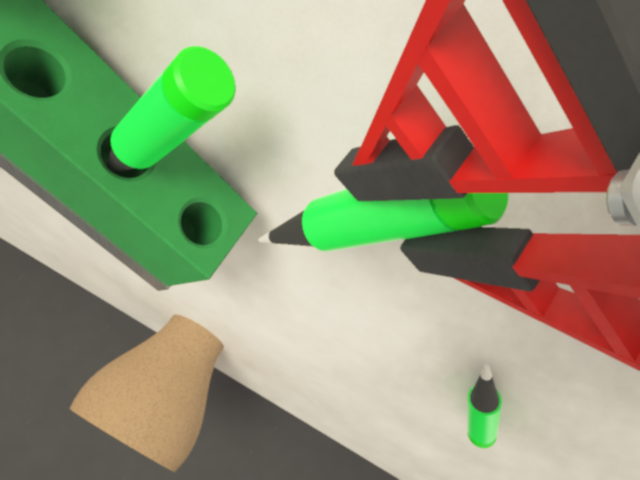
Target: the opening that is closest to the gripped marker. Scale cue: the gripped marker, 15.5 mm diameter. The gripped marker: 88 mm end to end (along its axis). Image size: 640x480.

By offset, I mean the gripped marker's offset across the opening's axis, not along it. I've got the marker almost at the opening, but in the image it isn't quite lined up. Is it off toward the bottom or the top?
bottom

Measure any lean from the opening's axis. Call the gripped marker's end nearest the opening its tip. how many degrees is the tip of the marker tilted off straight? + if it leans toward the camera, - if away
-2°

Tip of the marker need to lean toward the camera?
Yes

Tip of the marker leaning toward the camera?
No

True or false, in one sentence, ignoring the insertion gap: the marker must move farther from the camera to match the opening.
False, it must not move farther from the camera.

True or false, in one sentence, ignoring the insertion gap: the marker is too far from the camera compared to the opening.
True, it is too far from the camera.

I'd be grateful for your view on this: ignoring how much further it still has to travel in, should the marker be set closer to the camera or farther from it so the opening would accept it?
closer
